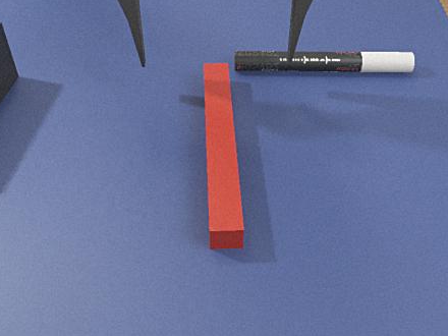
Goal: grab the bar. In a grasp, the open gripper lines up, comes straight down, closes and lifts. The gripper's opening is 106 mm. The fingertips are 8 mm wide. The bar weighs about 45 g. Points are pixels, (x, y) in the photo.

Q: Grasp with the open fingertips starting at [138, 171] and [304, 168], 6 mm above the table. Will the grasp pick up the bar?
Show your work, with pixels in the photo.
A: Way in: clear.
The fingers overlap it by 11 mm from their tips.
Width at the pads: 18 mm
Once gripped, the pads press on it head-on.
Weight: about 45 g
Center of mass: [220, 141], 23 mm horizontally from the middle of where it's gripped
The pads can hold that.
Answer: Yes.
